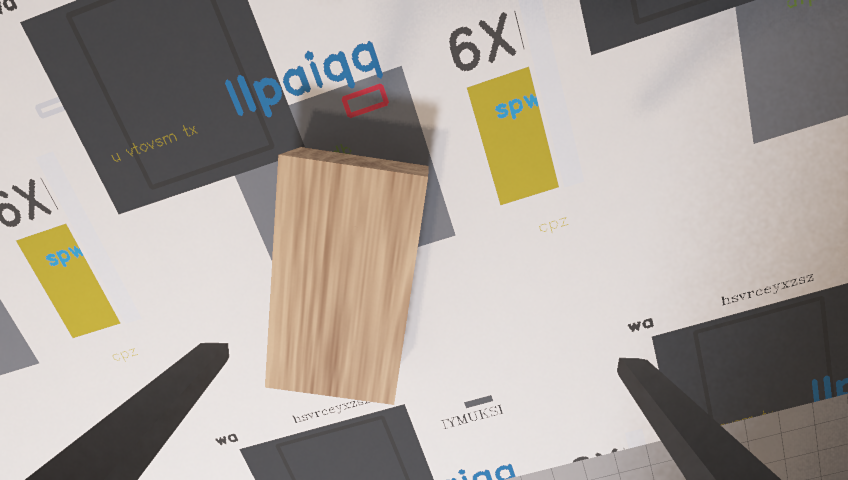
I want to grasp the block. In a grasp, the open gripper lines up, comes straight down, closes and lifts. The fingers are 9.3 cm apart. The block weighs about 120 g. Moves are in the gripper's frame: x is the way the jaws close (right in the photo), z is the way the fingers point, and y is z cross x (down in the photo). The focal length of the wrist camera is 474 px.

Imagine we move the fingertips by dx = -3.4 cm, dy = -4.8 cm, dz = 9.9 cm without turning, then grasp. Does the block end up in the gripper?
No.
